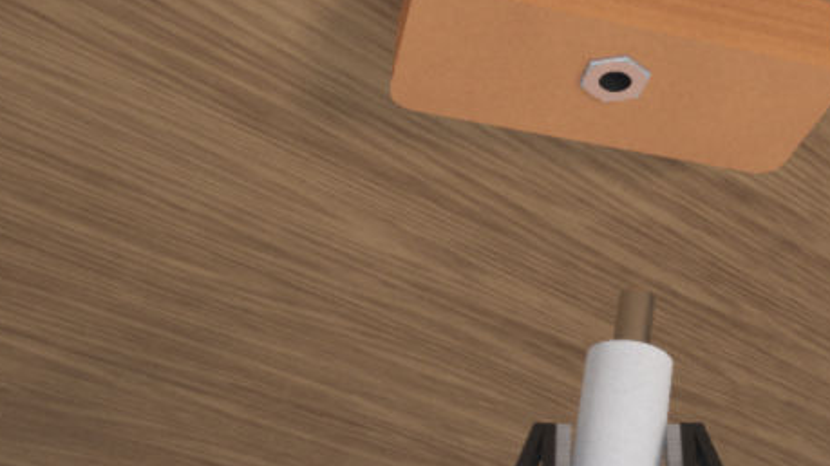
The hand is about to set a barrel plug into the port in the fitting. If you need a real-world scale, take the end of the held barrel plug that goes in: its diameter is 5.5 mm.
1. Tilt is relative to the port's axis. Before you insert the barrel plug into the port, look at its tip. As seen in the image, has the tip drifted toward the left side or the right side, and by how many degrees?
The right side, 7 degrees
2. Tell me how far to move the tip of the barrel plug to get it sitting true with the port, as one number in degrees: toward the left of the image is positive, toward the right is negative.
7°
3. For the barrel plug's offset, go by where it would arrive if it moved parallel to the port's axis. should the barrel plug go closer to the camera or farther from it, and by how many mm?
farther from the camera, 6 mm
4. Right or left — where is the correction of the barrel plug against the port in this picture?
Left
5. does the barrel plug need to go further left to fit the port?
yes
